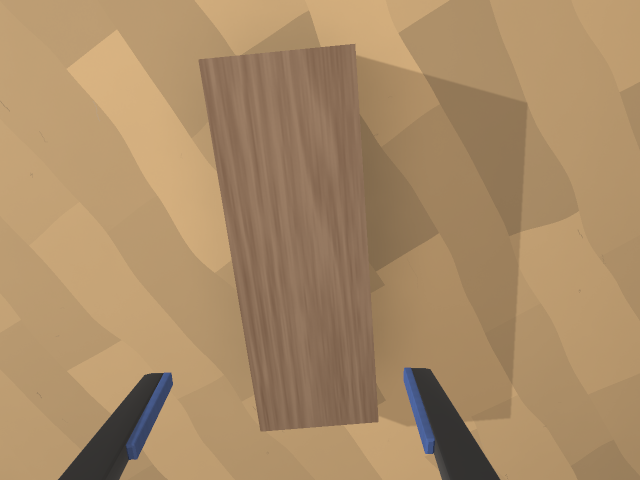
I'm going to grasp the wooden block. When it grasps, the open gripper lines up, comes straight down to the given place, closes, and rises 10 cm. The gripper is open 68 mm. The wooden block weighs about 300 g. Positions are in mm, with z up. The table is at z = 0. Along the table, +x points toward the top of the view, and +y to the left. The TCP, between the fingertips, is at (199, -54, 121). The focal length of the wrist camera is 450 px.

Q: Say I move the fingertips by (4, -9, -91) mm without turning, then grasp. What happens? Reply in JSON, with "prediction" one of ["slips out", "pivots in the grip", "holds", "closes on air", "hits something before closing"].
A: {"prediction": "hits something before closing"}

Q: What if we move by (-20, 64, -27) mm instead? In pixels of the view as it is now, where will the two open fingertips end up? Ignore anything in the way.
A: (24, 378) and (210, 374)

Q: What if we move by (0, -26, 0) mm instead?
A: (259, 377) and (490, 372)

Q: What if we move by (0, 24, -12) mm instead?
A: (109, 355) and (322, 351)

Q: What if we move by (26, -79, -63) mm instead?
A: (404, 230) and (570, 226)

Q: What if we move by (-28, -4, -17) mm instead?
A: (208, 417) and (402, 413)
